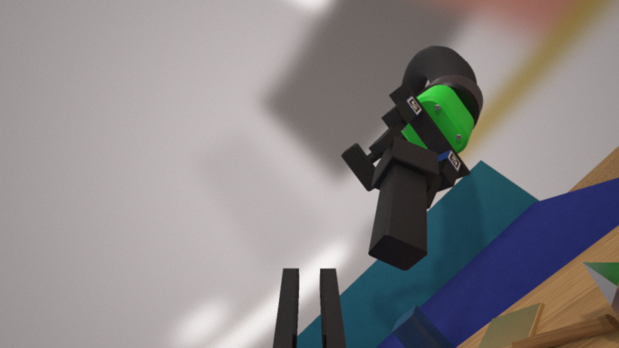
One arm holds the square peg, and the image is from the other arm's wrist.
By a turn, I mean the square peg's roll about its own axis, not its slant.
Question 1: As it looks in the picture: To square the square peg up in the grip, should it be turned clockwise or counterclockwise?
clockwise

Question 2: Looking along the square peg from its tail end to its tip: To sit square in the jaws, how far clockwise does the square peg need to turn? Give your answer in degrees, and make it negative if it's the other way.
-26

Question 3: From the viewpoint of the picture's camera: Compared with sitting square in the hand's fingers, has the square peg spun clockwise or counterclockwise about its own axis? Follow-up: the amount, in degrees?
26° counterclockwise
